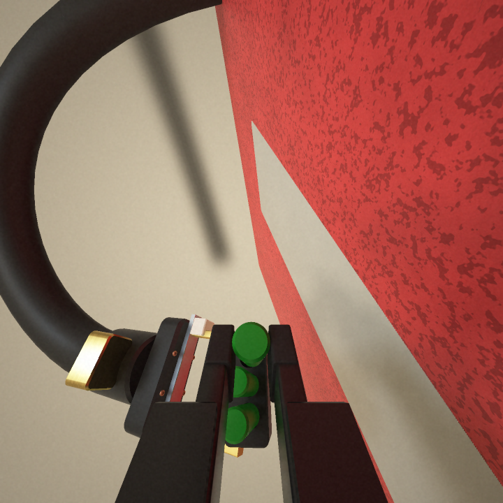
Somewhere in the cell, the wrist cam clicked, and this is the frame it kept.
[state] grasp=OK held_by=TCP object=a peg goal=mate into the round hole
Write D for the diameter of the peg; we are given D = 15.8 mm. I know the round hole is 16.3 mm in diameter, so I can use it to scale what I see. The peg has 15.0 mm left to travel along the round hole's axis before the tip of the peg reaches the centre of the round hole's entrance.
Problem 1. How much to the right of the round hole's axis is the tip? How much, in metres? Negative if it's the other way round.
0.0049

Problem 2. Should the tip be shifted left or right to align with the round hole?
left

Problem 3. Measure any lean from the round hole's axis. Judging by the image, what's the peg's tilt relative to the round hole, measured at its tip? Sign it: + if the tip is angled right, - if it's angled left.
-7°

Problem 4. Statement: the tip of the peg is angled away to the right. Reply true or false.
false

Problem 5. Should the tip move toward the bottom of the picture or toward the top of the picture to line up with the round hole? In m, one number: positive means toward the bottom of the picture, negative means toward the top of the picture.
-0.0010

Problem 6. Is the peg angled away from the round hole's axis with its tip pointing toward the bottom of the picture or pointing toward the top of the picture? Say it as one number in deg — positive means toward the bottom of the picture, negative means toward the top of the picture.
-5

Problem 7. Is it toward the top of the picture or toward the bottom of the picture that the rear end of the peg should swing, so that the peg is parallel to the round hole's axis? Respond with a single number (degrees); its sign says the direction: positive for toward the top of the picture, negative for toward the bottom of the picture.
5
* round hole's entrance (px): (248, 357)
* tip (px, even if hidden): (252, 355)
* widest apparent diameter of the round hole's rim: 21 px
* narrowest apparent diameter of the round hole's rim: 19 px
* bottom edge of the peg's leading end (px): (252, 365)
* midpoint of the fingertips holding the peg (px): (251, 344)
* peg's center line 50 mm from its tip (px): (252, 350)
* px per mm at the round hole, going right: 1.2
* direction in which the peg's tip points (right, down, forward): [0.01, 0.49, 0.87]
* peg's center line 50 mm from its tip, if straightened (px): (242, 342)
